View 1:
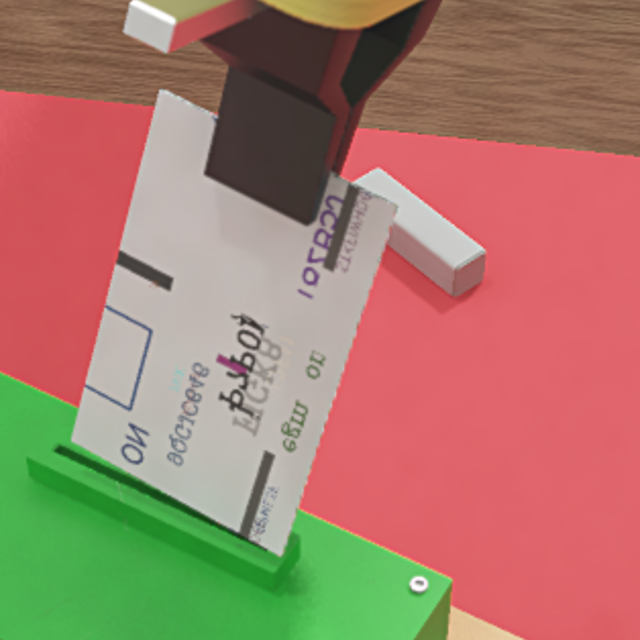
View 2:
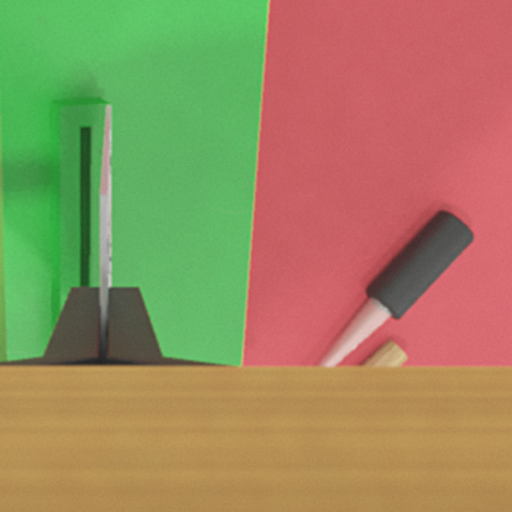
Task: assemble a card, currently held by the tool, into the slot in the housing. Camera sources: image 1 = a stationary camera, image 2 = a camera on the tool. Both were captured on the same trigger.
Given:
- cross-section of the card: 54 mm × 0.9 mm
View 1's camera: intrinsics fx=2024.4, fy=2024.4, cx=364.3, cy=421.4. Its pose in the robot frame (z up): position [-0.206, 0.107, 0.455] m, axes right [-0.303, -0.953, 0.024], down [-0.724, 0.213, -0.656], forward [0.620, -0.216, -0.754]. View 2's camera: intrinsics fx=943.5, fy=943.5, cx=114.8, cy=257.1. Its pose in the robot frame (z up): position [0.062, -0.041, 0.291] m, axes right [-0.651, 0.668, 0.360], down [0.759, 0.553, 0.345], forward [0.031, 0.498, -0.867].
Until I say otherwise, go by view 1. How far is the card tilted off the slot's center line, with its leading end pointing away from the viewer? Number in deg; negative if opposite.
-14

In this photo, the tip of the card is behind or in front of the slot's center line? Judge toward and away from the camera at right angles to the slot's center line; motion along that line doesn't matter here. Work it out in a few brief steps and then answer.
View 1: leading end at (175, 497), slot at (161, 495)
View 2: leading end at (109, 233), slot at (86, 251)
Let g be the gap along the axis, d the offset away from view 1's camera, and s the offset to the right in view 1
s ≈ 3.0 mm
In view 1 it looks -0.8 mm out along the axis: 0.63 g + 0.78 d = -0.8
In view 2 it looks 6.1 mm across the axis (right is positive): -1.0 d + 0.09 s = 6.1
Solving: g = 5.9 mm, d = -5.8 mm
Final answer: In front

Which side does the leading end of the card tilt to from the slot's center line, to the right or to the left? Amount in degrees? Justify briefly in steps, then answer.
Leading end at (175, 497)
50 mm back along its center line: (231, 302)
If it were straight, that would be at (163, 337)
The difference has a component of 72.3 px to the right
At about 5.03 px/mm, that's 72.3 / 5.03 = 14.4 mm
Its back end leans asin(14.4 / 50) = 17° that way, so its leading end points to the left
Final answer: Left, 17°

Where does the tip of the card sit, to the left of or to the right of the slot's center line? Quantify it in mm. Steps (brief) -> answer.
Leading end at (175, 497), slot at (161, 495)
Gap along the axis ≈ 6.1 mm
Pushed straight in, it lands at (176, 515)
Its miss has a component of 13.9 px to the right
Scale that way ≈ 4.61 px/mm
Offset = 13.9 / 4.61 = 3.0 mm
Final answer: Right, 3.0 mm
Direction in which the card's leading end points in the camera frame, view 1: [-0.28, 0.81, 0.52]
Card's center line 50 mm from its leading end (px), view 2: (107, 311)
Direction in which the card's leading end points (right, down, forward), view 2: [0.00, -0.28, 0.96]
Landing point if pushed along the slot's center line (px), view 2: (99, 224)
